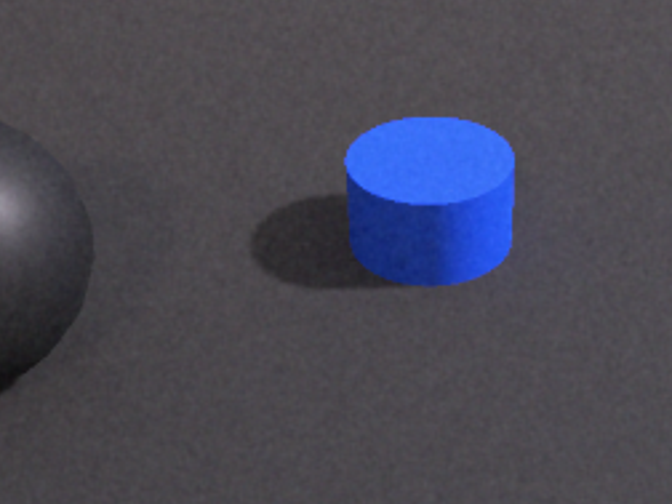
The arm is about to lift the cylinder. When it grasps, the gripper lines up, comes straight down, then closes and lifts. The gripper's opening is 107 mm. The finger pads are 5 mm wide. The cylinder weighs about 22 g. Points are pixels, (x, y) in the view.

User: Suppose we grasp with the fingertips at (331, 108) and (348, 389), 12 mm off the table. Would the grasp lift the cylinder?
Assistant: No
